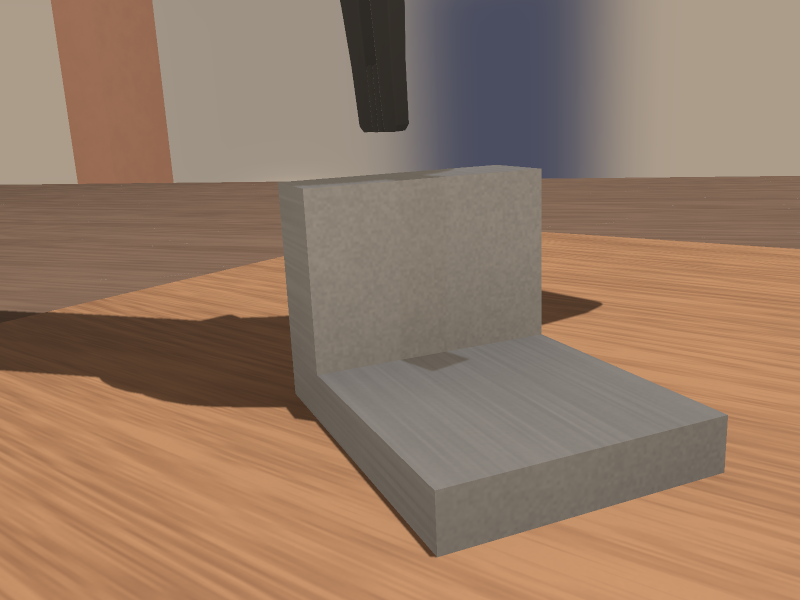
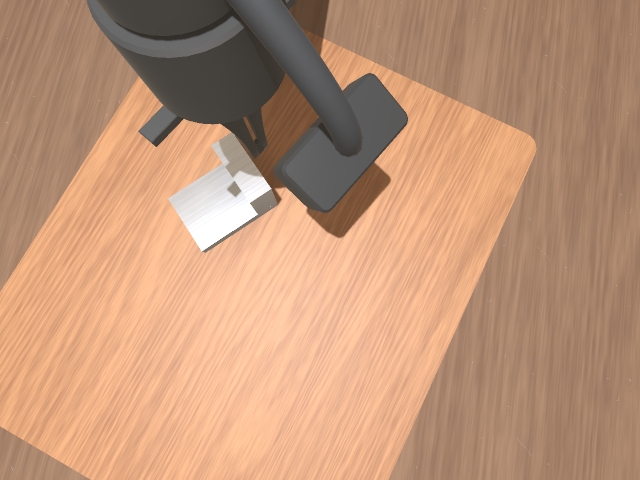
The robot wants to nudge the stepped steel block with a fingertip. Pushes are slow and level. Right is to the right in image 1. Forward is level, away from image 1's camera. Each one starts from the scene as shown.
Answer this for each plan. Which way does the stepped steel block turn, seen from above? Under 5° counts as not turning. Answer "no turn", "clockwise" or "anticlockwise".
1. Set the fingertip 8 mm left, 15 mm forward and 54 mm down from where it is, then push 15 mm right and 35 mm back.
no turn
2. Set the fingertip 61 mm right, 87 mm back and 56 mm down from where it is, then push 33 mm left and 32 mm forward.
no turn
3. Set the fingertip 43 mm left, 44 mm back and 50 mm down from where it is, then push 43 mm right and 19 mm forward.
clockwise
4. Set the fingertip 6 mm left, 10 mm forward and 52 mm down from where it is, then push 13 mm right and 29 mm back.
no turn
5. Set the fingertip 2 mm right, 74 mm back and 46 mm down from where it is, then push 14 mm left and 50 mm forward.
clockwise
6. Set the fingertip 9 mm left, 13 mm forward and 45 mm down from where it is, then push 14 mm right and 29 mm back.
no turn
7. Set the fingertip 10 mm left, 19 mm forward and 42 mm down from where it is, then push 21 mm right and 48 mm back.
no turn
